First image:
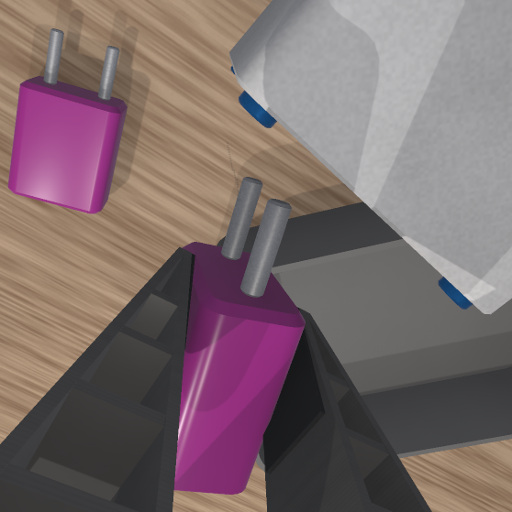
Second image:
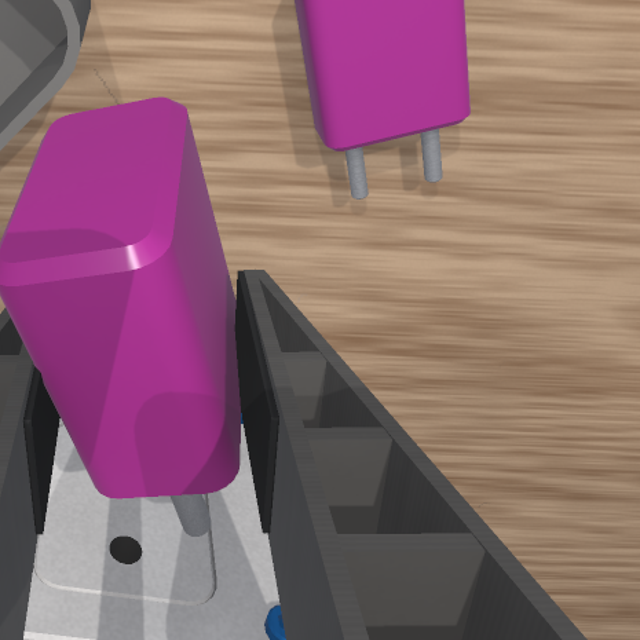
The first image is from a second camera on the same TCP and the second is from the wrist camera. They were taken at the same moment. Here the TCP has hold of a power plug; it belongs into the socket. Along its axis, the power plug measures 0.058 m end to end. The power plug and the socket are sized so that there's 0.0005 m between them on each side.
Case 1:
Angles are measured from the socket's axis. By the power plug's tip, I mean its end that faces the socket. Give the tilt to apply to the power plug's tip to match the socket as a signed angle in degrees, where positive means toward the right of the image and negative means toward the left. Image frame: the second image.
-23°
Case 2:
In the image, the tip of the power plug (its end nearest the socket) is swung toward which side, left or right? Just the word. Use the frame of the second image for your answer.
right
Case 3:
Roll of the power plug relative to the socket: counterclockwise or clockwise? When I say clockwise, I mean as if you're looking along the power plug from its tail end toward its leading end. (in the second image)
Clockwise
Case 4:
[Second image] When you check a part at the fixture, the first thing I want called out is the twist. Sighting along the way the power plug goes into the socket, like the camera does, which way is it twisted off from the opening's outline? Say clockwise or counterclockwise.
clockwise
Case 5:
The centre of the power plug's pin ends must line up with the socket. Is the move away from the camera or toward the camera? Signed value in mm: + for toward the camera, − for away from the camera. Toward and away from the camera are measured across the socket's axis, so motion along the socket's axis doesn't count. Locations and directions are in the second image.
-0.3
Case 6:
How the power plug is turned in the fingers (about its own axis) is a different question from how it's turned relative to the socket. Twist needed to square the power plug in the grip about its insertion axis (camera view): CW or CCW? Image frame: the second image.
CCW
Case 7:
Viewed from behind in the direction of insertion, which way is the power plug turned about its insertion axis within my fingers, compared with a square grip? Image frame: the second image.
Clockwise
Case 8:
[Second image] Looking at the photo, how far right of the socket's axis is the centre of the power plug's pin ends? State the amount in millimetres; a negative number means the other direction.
10.3
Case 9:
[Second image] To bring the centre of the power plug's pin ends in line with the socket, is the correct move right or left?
Left
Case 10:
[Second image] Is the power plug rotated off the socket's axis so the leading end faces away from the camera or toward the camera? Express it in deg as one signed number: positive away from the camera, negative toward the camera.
14
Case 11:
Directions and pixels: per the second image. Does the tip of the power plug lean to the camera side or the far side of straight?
It leans to the far side, by 14°.
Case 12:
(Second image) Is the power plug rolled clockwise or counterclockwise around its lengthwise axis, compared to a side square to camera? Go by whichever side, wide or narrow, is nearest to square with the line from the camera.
Clockwise
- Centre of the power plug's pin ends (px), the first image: (265,189)
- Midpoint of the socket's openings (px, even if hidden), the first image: (344,173)
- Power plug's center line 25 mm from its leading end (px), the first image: (229,305)
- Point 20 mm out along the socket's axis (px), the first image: (272,244)
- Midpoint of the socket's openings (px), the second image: (126,502)
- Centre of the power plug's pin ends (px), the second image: (200,471)
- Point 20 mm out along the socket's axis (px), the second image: (148,413)
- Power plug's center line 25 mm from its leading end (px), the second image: (162,364)
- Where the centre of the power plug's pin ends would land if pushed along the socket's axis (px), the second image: (184,522)
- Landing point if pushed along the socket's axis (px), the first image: (311,142)
